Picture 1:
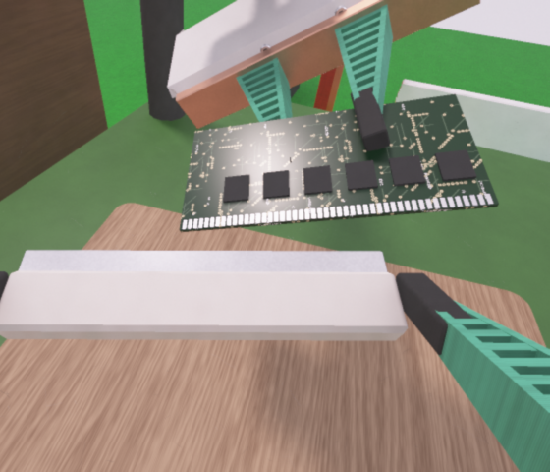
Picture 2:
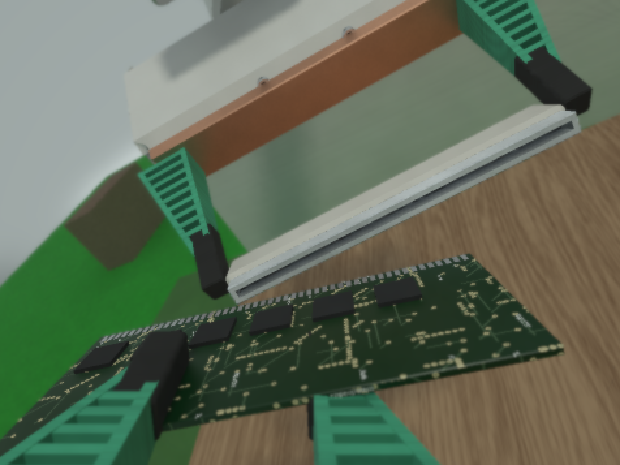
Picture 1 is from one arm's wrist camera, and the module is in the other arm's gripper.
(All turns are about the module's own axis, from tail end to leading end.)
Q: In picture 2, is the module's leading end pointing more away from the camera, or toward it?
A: Away
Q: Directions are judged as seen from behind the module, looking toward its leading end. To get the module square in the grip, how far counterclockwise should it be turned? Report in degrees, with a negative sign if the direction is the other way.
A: -15
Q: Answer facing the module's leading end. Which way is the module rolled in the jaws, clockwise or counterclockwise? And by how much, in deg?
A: Clockwise, 15°
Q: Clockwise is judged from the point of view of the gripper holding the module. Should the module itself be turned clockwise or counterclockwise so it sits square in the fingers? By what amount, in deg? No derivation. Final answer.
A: Clockwise, 15°
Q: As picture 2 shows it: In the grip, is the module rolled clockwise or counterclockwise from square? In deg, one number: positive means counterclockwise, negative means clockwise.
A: 15
